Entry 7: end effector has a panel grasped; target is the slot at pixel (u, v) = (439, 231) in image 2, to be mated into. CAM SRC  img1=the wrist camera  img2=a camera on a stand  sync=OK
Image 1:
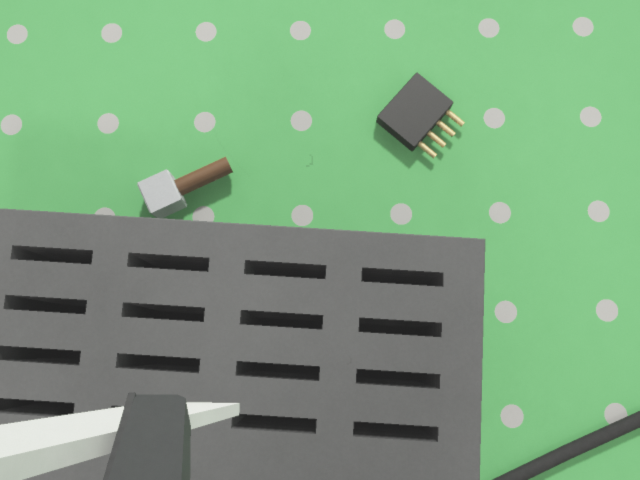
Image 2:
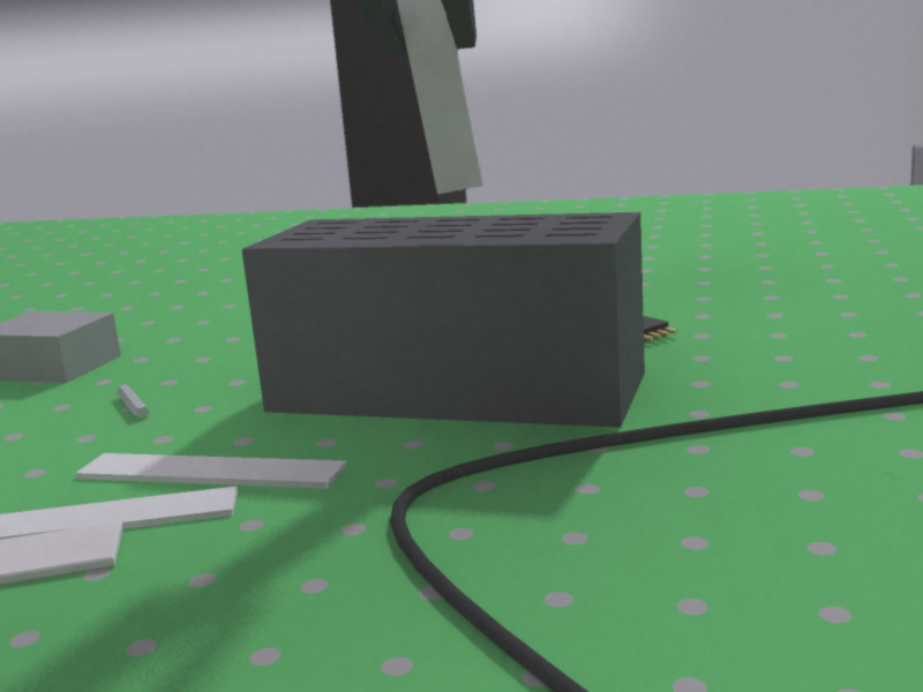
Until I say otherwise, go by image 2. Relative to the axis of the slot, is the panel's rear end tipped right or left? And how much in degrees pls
7 degrees left
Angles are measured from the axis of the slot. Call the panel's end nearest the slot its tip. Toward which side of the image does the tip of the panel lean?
Right
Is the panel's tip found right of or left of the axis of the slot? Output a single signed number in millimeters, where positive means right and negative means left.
9.5
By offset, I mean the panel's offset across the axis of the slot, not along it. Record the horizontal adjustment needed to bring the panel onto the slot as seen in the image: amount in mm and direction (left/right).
9.5 mm left
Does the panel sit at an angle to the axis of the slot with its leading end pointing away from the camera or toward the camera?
Toward
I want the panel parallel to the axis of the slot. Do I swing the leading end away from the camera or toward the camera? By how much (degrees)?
3 degrees away
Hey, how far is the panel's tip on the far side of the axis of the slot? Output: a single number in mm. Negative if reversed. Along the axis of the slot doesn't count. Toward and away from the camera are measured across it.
-11.5
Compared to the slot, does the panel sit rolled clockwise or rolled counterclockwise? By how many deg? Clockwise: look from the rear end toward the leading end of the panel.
4 degrees counterclockwise
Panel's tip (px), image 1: (195, 408)
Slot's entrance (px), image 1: (157, 363)
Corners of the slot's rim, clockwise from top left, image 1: (117, 353), (200, 358), (199, 373), (115, 367)
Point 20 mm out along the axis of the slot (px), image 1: (133, 365)
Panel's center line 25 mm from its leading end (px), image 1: (147, 418)
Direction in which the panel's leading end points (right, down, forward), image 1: [0.14, 0.18, 0.97]
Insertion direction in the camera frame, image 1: [0.00, 0.16, 0.99]
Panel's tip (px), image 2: (460, 189)
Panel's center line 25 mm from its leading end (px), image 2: (447, 124)
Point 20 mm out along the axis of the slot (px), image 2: (435, 180)
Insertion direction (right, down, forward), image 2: [0.08, 0.95, 0.29]
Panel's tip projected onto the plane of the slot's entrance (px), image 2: (464, 234)
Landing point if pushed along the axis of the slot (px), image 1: (209, 401)
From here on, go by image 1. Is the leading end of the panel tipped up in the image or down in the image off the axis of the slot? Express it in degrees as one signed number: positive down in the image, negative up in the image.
1
